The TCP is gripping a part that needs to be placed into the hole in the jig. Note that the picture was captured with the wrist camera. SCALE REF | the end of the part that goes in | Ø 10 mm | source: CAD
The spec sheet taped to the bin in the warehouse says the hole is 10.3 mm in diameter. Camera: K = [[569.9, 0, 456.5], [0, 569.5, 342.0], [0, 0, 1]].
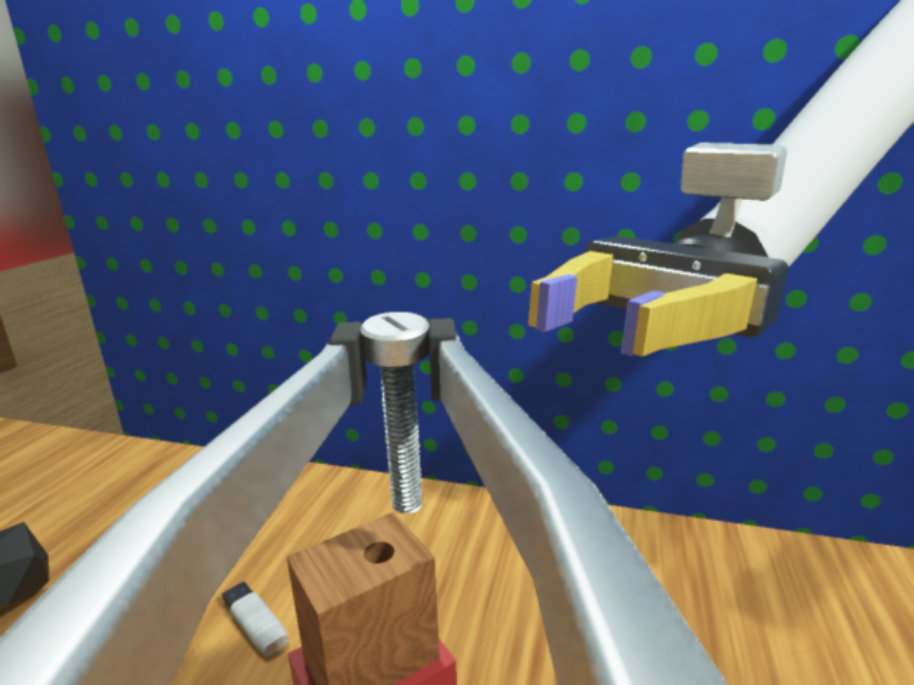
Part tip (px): x=407, y=504
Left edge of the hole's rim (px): x=363, y=554
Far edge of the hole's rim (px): x=378, y=541
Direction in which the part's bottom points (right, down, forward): [0.02, 0.91, 0.41]
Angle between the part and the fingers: 85°
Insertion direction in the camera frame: [0.02, 0.93, 0.37]
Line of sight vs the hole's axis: 49°
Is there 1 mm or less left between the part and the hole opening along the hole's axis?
No
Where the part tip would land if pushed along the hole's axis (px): x=410, y=551
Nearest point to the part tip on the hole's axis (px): x=374, y=506
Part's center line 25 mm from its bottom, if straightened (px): x=402, y=437
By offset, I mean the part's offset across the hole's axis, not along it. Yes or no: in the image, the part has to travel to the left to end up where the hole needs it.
Yes
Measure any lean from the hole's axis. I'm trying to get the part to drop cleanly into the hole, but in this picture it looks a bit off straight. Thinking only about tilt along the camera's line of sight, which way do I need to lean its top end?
Away from the camera
